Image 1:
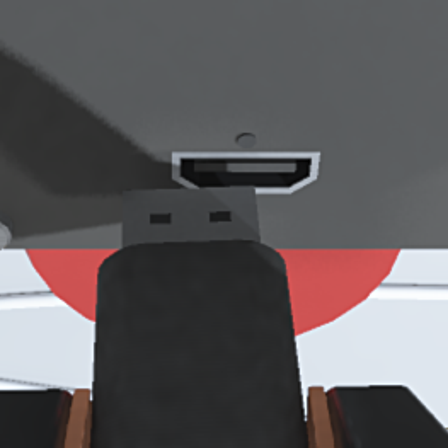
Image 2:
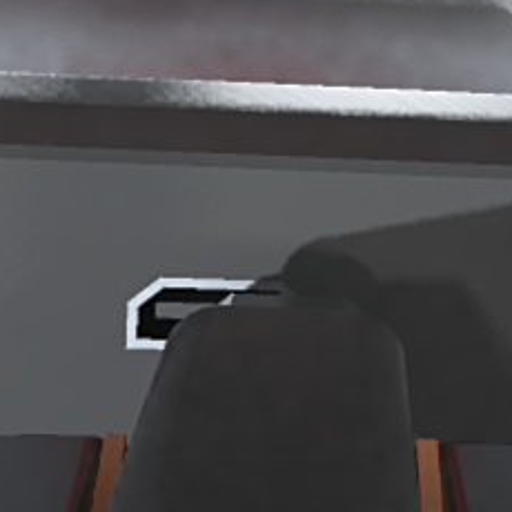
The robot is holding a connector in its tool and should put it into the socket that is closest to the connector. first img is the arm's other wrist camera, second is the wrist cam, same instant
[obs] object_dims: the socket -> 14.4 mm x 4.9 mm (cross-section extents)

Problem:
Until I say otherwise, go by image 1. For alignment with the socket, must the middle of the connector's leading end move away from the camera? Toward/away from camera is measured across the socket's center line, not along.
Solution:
No
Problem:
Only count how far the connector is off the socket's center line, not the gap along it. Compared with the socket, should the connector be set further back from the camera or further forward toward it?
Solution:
Further forward
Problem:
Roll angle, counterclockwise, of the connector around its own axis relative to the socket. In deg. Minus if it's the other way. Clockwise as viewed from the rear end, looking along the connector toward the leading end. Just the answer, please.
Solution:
+1
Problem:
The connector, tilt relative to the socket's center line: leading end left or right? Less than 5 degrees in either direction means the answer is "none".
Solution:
none
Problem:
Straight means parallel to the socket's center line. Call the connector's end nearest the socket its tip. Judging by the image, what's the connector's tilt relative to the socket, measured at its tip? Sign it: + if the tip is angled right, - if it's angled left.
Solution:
-2°
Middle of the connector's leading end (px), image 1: (189, 200)
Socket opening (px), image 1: (245, 172)
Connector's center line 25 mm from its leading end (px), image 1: (198, 414)
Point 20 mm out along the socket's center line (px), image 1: (252, 329)
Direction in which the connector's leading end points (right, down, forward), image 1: [-0.06, -0.64, 0.76]
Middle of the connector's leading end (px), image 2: (289, 320)
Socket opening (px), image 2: (219, 315)
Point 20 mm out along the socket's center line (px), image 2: (203, 414)
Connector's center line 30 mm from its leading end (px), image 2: (268, 491)
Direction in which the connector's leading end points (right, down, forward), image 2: [-0.02, -0.11, 0.99]
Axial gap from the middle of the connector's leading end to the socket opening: 3.2 mm
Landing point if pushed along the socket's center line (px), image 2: (289, 307)
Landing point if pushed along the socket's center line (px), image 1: (189, 178)
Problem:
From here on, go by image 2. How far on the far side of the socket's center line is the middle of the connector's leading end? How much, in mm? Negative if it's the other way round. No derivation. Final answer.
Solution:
-1.2
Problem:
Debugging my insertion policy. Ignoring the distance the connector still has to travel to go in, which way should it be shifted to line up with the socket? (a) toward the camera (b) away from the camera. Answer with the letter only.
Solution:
b
